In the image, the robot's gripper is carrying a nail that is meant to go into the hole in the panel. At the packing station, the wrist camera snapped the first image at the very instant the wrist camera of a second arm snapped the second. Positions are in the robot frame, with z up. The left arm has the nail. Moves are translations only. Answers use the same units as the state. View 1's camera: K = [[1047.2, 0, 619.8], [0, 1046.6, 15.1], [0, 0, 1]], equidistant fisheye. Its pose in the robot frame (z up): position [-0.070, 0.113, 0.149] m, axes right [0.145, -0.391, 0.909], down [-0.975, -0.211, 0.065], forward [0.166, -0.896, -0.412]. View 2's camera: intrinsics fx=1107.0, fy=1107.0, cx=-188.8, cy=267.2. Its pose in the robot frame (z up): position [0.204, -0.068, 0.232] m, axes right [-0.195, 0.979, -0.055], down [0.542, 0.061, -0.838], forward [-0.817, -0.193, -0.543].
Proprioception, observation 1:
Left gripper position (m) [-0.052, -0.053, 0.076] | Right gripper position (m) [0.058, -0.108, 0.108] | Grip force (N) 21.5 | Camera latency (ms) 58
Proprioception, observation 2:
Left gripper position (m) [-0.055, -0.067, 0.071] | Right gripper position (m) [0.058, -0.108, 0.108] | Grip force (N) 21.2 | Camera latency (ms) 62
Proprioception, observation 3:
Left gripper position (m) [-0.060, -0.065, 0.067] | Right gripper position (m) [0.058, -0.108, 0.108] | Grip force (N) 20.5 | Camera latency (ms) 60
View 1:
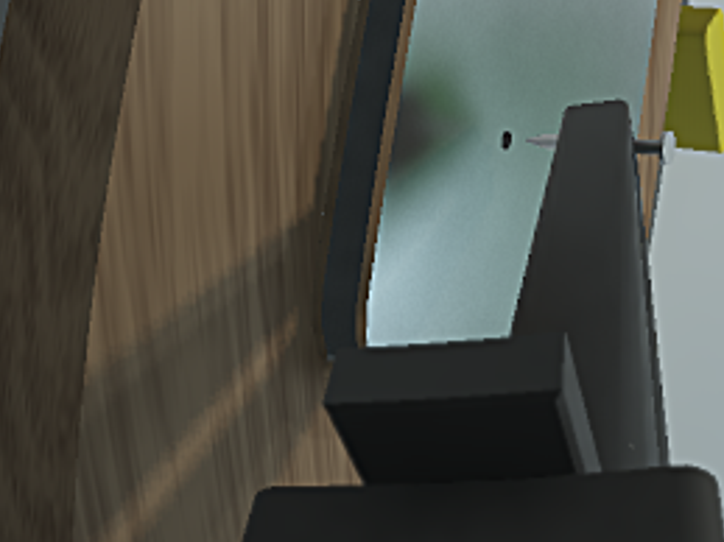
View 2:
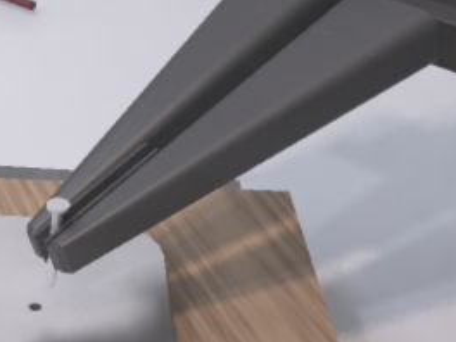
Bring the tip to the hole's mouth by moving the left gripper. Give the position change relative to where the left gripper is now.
[0.000, -0.004, -0.006]
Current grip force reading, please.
20.5 N
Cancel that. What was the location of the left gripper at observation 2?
[-0.055, -0.067, 0.071]
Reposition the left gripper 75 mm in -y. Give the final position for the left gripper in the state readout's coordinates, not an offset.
[-0.060, -0.140, 0.067]
